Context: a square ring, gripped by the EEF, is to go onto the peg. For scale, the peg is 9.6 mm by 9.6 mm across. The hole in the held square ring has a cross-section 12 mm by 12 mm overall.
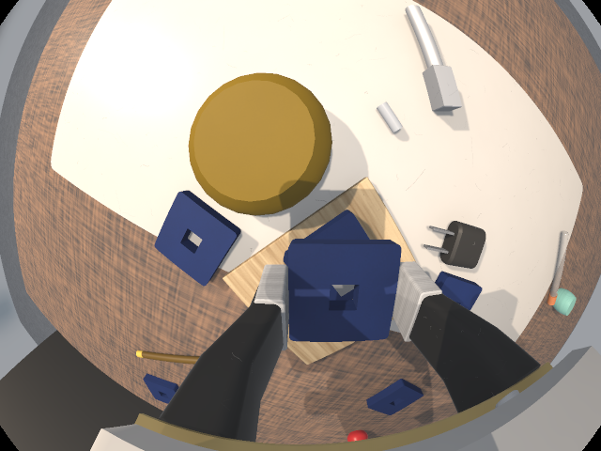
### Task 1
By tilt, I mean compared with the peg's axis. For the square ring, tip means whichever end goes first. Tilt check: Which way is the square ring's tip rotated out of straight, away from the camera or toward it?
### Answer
The tip is rotated 6° away from the camera.

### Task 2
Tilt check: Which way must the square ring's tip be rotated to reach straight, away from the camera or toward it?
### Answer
The tip must be rotated 6° toward the camera.

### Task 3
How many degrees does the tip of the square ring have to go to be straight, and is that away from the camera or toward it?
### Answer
6°, toward the camera

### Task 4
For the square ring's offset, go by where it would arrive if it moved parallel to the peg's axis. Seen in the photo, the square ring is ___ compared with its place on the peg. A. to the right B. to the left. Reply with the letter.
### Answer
B

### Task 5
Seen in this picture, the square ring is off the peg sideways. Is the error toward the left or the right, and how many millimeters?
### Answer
Toward the left, 2.0 mm

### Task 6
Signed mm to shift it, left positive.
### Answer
-2.0 mm

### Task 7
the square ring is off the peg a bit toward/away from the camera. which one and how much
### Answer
toward, 1.5 mm

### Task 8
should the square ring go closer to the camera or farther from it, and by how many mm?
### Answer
farther from the camera, 1.5 mm

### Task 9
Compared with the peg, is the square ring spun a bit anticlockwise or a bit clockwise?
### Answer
clockwise
